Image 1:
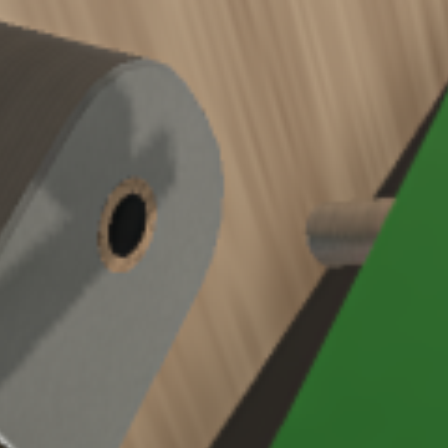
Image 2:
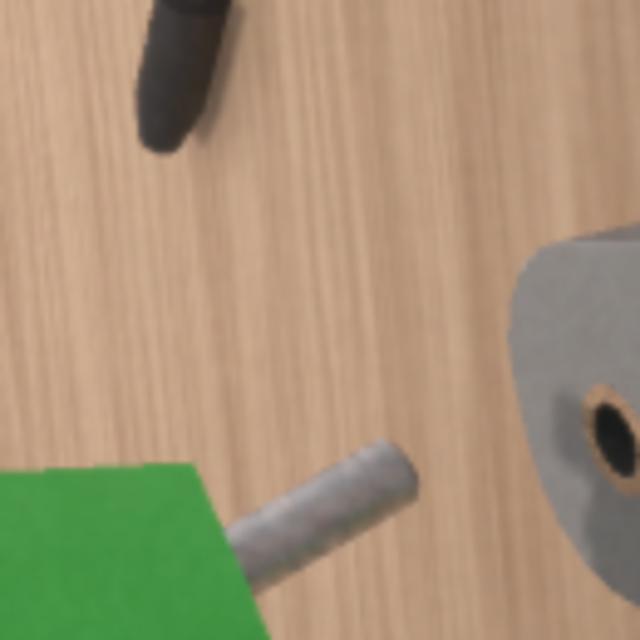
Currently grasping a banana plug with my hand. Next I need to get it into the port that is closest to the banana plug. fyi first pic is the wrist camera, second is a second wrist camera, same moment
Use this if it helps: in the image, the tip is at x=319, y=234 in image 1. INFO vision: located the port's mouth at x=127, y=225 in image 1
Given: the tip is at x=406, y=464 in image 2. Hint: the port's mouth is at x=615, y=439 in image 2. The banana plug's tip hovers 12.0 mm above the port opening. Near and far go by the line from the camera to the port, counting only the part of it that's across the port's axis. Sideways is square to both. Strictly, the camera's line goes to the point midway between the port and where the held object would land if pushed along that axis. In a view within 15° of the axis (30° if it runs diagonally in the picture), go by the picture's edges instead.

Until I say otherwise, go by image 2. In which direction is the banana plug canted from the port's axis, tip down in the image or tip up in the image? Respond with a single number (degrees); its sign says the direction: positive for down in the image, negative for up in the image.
-14
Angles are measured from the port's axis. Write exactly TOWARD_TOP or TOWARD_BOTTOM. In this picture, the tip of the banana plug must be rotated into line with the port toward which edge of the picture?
TOWARD_BOTTOM
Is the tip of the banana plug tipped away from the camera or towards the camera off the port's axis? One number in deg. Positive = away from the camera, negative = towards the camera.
-12
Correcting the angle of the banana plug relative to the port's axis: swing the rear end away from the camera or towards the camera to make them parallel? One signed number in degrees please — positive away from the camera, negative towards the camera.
-12
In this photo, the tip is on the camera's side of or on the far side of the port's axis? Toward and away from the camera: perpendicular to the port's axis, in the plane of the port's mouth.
far side
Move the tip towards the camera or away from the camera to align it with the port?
towards
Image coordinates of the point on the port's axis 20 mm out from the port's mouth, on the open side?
x=310, y=524
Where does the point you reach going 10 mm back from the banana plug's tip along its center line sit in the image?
x=259, y=550
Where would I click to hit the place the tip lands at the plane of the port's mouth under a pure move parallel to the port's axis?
x=580, y=417
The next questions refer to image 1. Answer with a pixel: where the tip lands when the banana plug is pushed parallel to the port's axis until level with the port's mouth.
x=154, y=192
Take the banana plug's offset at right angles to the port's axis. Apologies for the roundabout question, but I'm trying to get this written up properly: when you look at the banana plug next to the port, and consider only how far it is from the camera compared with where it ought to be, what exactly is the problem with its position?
It's too far from the camera
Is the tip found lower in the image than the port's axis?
no
